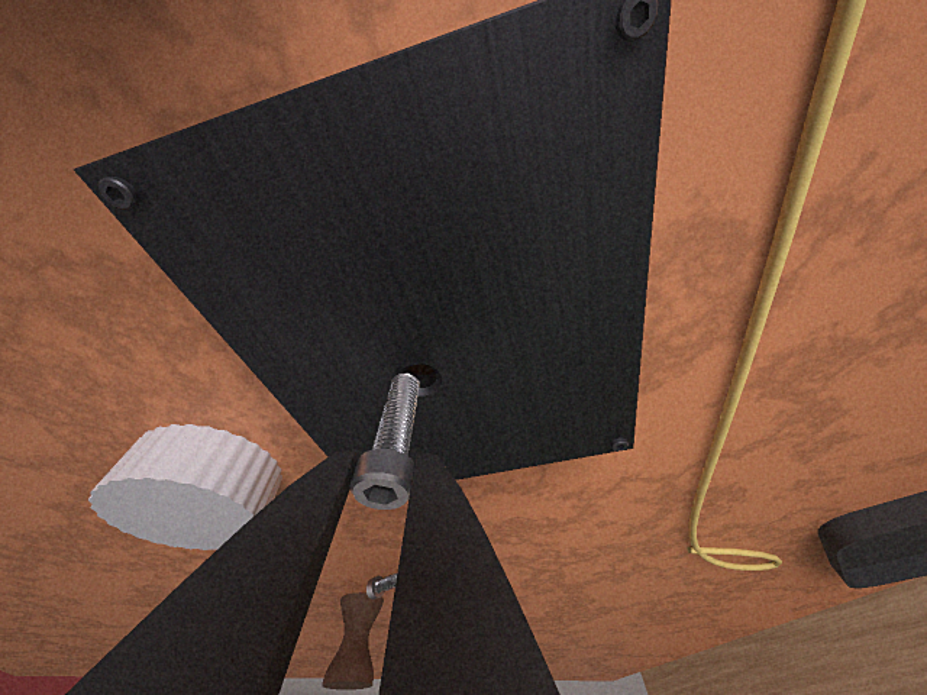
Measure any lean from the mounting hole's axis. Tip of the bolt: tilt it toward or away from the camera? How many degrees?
Toward, 2°
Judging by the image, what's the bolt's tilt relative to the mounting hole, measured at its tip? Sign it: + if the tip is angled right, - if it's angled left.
3°
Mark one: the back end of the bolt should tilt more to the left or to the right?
right
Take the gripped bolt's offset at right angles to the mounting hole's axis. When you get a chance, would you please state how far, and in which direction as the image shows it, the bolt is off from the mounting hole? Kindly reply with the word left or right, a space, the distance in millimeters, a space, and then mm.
left 4 mm
